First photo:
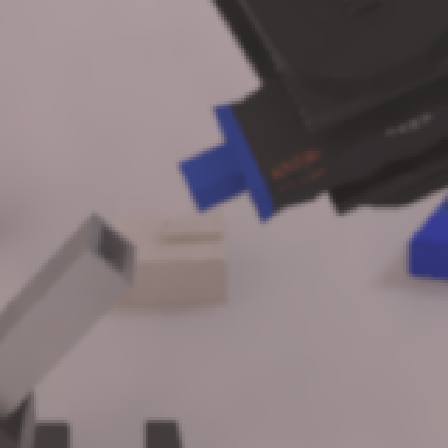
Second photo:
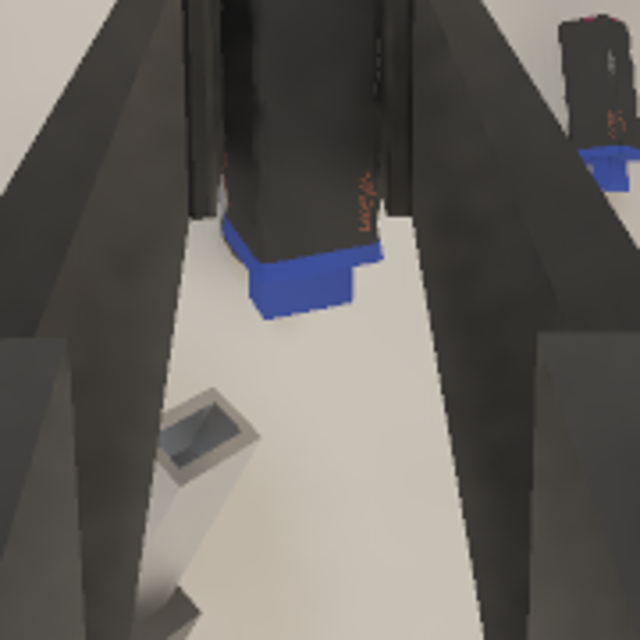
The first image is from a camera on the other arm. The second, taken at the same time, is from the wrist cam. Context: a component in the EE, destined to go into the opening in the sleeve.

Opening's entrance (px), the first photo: (112, 248)
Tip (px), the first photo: (188, 189)
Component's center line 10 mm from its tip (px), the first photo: (271, 151)
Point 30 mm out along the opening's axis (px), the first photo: (290, 59)
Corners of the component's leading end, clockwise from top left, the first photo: (177, 164), (190, 193), (198, 212), (186, 185)
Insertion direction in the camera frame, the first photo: [-0.65, 0.67, 0.37]
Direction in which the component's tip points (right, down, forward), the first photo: [-0.91, 0.41, 0.09]
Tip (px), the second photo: (301, 302)
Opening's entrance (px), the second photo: (197, 434)
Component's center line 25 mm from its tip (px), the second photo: (298, 44)
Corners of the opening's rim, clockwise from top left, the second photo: (150, 436), (214, 401), (242, 431), (180, 468)
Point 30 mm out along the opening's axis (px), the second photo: (340, 177)
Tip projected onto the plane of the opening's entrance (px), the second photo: (243, 406)
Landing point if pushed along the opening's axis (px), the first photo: (109, 271)
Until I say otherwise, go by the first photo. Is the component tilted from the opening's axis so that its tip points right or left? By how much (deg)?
Left, 22 deg
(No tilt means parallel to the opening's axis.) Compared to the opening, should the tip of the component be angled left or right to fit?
Right.
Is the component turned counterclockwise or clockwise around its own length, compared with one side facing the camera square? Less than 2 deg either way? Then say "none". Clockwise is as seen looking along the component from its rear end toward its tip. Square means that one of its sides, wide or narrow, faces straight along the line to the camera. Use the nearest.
Clockwise
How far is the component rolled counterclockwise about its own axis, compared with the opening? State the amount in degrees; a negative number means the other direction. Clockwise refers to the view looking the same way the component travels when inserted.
-33
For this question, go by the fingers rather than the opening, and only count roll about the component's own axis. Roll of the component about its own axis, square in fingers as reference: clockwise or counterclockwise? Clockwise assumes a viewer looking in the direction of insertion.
Counterclockwise
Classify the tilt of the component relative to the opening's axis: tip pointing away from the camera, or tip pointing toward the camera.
Toward
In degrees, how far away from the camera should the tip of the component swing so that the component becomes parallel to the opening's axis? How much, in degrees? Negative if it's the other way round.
16
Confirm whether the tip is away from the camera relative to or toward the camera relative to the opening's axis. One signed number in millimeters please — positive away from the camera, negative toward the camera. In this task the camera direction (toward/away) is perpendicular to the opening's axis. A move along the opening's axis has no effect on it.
-7
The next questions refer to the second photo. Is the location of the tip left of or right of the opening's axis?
Right
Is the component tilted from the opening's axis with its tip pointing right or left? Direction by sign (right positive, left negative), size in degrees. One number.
27
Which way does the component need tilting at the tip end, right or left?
Left
